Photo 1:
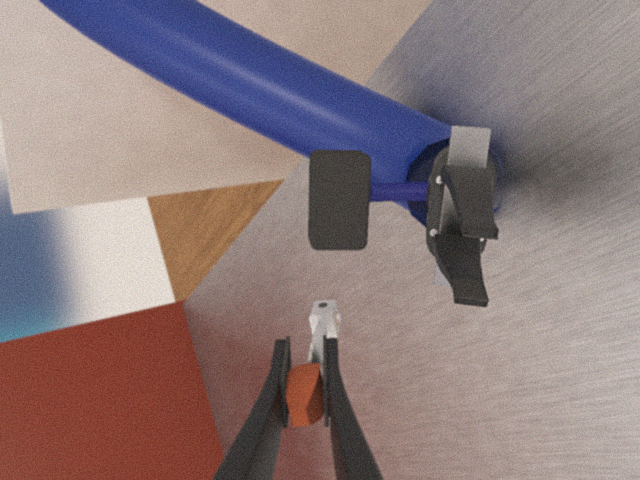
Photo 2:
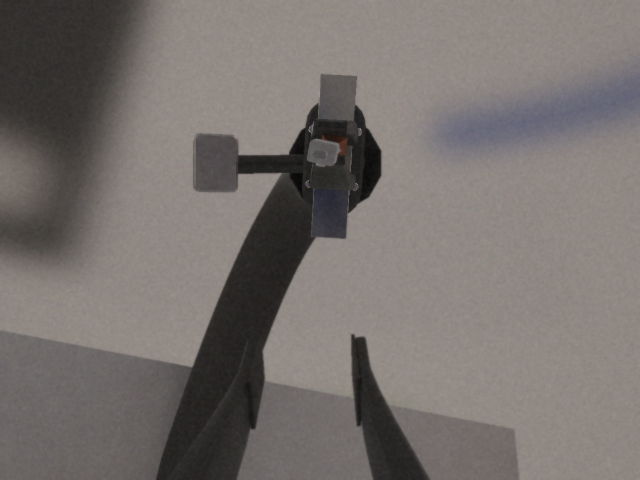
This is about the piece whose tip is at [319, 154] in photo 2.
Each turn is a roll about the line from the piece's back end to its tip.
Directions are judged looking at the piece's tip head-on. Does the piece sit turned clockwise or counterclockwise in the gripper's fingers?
Clockwise
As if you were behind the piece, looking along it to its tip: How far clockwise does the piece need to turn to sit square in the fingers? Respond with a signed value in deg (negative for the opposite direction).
9
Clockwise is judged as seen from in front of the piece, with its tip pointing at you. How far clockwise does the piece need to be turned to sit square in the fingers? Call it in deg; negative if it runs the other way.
-9
